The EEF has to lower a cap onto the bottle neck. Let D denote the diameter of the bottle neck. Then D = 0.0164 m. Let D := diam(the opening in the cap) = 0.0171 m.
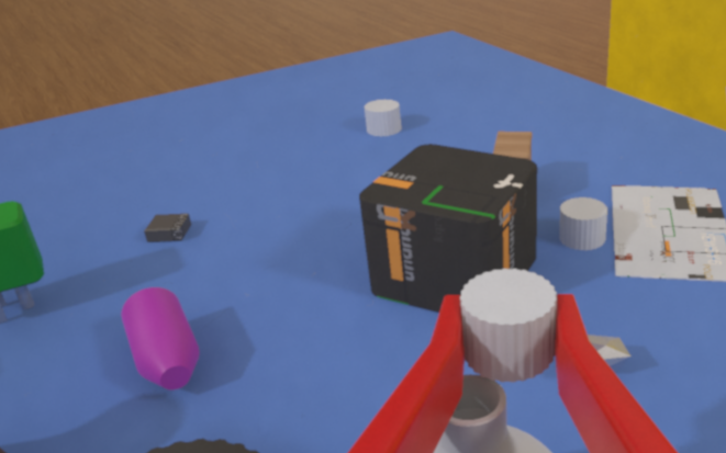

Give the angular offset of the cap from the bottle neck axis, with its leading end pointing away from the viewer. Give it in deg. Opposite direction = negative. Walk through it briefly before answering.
If it were straight, the cap would be seen about 50° from end-on
It's seen about 50° from end-on
Its top leans 50 - 50 = 0°
=> 0
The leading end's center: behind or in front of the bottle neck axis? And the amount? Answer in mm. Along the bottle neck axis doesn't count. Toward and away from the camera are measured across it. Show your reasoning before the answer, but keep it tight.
Leading end at [509, 351], bottle neck at [469, 398]
Gap along the axis ≈ 2.6 mm
Pushed straight on, it lands at [509, 359]
Its miss has a component of 37.2 px away from the viewer
Scale that way ≈ 2.96 px/mm
Offset = 37.2 / 2.96 = 12.6 mm
=> 12.6 mm behind
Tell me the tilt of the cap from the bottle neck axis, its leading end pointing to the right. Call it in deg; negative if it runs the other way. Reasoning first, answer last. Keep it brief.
Leading end at [509, 351]
10 mm back along its center line: [508, 317]
If it were straight, that would be at [508, 317]
The difference has a component of 0.0 px to the left
At about 4.36 px/mm, that's 0.0 / 4.36 = 0.0 mm
Its top leans asin(0.0 / 10) = 0° that way
=> 0
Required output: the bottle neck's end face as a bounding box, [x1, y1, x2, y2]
[432, 373, 506, 425]
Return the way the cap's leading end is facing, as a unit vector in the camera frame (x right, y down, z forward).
[0.02, 0.87, 0.50]
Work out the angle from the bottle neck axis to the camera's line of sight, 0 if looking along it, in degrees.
47
